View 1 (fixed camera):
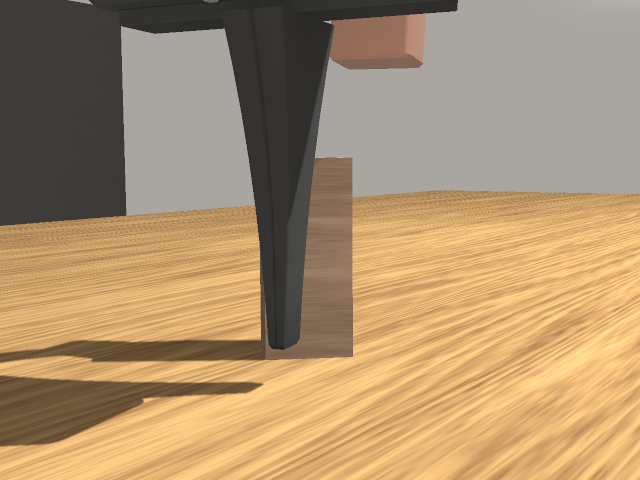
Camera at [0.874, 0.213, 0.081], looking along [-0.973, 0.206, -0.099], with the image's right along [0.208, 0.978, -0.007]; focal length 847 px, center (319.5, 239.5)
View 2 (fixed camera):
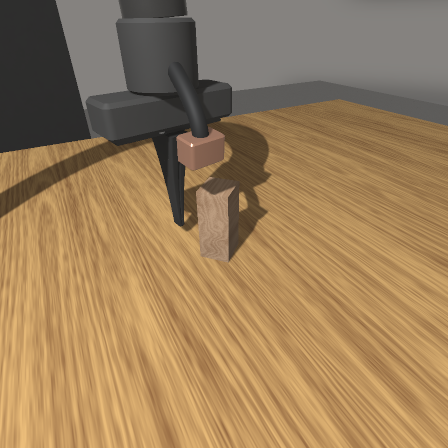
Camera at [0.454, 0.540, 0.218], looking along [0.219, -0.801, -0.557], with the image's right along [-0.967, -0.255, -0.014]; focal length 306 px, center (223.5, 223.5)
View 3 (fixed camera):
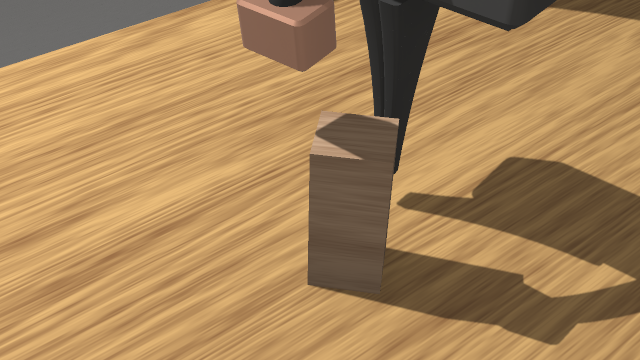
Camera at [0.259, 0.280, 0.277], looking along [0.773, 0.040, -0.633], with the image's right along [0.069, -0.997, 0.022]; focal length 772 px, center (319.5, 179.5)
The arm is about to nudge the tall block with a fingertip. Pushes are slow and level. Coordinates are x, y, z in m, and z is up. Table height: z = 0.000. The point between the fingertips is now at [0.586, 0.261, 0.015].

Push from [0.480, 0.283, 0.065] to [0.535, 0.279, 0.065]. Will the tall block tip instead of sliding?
Yes
